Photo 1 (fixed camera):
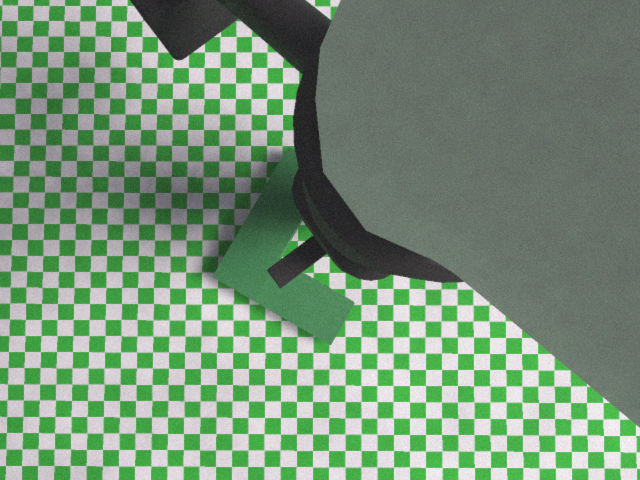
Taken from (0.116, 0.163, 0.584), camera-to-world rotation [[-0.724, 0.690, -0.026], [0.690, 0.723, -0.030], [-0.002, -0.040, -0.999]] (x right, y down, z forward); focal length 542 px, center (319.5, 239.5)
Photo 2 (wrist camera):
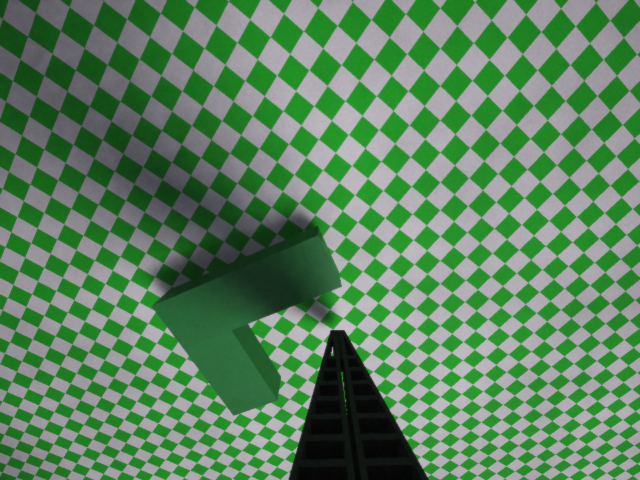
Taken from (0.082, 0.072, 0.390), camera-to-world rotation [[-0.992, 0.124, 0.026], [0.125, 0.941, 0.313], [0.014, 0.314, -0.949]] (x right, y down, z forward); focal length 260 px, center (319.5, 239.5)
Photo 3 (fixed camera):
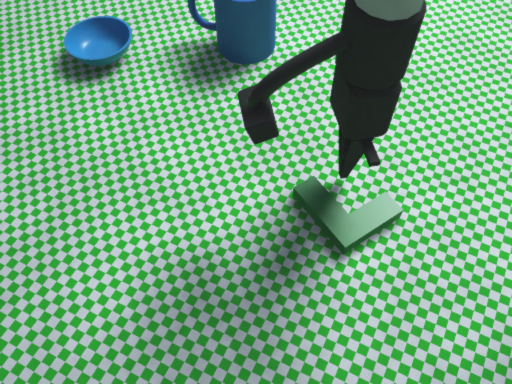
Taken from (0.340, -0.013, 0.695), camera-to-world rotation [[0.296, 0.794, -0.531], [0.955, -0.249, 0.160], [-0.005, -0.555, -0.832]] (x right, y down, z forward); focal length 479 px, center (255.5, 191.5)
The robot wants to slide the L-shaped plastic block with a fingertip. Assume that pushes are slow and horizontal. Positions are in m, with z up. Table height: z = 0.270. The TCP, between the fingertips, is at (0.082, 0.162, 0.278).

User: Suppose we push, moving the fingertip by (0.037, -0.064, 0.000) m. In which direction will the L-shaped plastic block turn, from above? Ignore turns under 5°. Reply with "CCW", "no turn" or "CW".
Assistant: CCW

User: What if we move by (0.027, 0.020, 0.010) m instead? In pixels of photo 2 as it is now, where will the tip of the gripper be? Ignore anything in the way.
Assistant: (290, 387)

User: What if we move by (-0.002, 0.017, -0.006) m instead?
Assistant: (342, 352)

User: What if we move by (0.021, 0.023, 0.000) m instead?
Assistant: (302, 374)

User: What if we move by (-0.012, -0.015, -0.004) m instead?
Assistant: (357, 303)
